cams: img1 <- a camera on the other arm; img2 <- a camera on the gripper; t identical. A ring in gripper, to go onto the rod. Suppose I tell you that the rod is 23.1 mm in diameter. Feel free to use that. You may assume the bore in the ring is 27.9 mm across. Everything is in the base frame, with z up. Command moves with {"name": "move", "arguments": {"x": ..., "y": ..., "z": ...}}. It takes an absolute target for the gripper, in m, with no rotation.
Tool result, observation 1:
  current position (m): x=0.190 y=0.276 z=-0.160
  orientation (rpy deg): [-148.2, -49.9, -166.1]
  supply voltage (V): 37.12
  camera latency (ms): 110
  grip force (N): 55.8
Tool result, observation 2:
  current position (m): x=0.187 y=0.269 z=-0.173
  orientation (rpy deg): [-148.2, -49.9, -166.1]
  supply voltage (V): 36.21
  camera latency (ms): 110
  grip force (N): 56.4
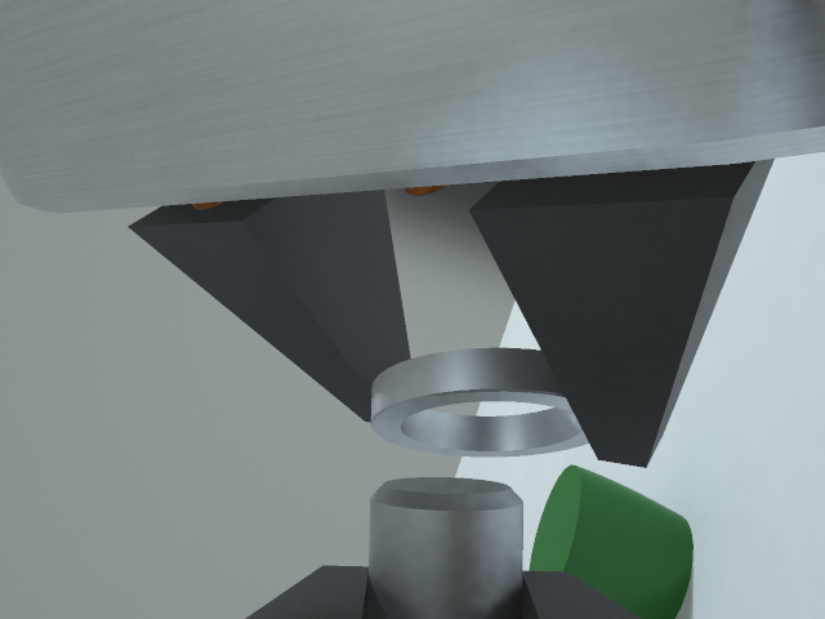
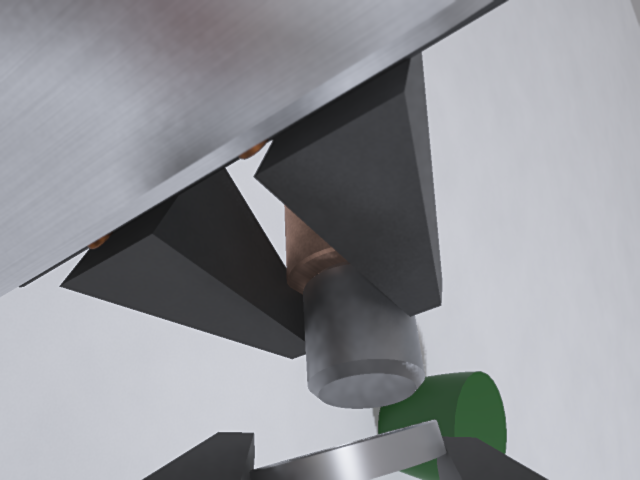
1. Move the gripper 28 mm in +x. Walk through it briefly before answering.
Now at x=0.187 y=0.269 z=-0.173
Move by x=0.028 y=0.000 z=0.000
x: 0.187 + 0.028 = 0.215
y: 0.269 + 0.000 = 0.269
z: -0.173 + 0.000 = -0.173
Final answer: {"name": "move", "arguments": {"x": 0.215, "y": 0.269, "z": -0.173}}
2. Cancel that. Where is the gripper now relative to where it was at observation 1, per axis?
x=-0.003 y=-0.007 z=-0.013
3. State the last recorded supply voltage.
36.21 V
